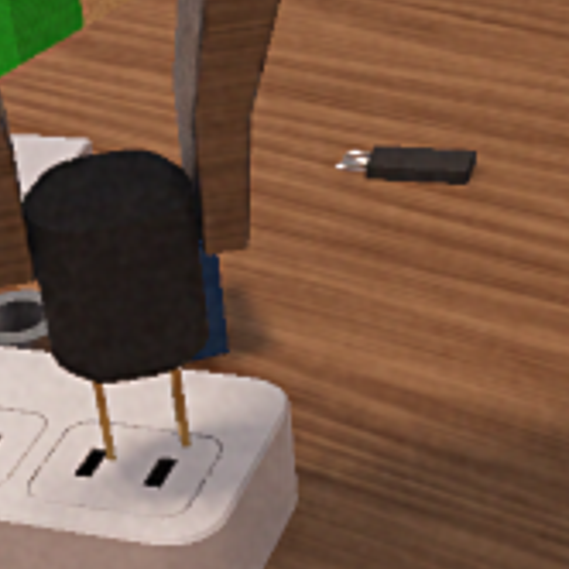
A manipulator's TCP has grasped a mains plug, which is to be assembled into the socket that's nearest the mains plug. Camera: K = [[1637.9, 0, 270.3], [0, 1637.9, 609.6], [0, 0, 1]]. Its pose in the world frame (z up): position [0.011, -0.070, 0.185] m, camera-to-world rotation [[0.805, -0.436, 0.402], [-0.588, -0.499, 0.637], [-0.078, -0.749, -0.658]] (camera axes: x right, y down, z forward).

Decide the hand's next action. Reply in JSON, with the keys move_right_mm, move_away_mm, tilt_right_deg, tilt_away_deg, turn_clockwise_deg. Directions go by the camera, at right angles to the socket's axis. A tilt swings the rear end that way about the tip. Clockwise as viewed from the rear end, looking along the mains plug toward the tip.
{"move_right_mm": -4.2, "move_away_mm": 0.2, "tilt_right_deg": 0, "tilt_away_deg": 0, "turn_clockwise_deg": 31}
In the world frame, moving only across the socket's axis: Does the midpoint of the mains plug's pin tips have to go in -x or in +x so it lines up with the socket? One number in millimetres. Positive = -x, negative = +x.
+3.6
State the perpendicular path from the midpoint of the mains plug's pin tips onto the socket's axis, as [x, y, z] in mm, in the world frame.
[-3.6, 2.1, 0.0]
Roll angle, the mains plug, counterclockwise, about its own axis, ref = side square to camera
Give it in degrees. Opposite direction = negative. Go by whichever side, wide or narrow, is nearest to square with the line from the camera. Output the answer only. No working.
+3.4
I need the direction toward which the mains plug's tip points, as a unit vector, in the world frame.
[0.00, 0.00, -1.00]
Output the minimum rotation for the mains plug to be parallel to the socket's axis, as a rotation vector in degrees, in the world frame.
[0, 0, 0]
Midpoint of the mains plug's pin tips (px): (147, 445)
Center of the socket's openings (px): (125, 467)
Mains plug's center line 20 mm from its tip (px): (130, 343)
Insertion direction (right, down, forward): [0.08, 0.75, 0.66]
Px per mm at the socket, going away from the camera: 3.4
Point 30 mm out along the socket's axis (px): (99, 314)
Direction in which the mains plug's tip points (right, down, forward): [0.08, 0.75, 0.66]
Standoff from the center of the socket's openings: 4.0 mm
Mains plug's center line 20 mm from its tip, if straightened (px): (131, 343)
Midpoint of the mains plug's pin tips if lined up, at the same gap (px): (122, 448)
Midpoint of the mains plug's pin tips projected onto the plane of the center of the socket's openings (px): (150, 464)
